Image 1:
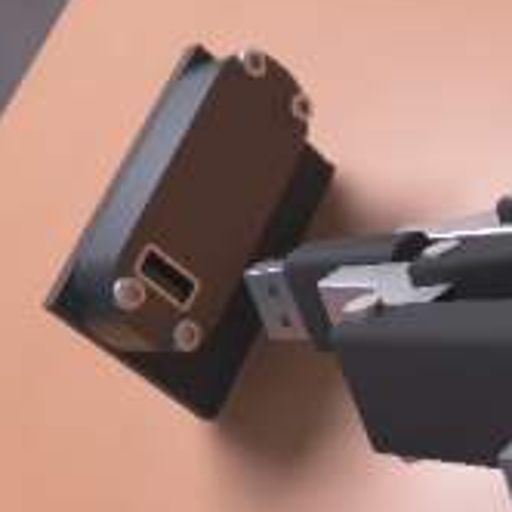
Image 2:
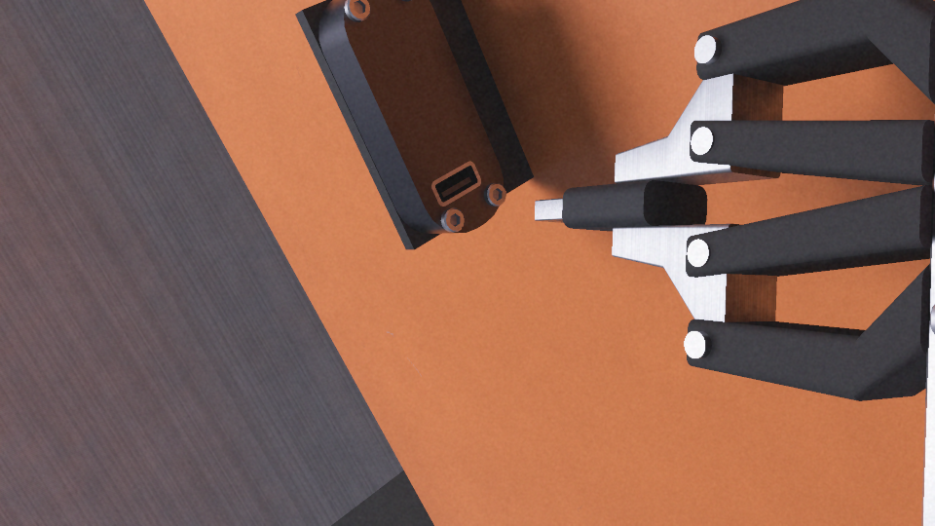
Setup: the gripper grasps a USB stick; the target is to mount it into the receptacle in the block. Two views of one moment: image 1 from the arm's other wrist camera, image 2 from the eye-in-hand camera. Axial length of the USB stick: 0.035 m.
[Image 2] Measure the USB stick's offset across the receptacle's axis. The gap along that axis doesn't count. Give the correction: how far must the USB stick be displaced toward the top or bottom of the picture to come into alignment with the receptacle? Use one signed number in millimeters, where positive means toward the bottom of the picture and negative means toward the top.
-8.9 mm
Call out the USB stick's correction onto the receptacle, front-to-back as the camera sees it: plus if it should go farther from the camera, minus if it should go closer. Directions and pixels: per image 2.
-0.9 mm
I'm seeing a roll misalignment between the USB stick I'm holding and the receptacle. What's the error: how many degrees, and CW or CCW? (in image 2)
30° CW
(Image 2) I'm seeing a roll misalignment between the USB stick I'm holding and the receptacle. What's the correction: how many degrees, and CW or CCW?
30° CCW
